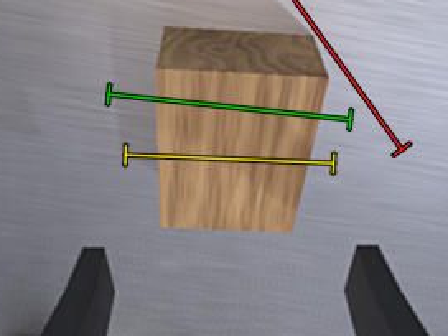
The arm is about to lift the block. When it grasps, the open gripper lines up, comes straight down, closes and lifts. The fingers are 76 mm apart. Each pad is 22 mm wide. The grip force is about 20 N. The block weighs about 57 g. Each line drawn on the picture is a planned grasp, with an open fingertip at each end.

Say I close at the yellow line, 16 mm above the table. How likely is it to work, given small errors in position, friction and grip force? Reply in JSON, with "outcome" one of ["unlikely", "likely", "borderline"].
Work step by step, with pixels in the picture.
Open fingertips: (125, 155) and (333, 163)
Way in: clear.
The fingers overlap it by 14 mm from their tips.
Width at the pads: 49 mm
Once gripped, the pads press on it head-on.
Weight: about 57 g
Center of mass: (232, 136), 9 mm horizontally from the middle of where it's gripped
The pads can hold that.
Answer: {"outcome": "likely"}
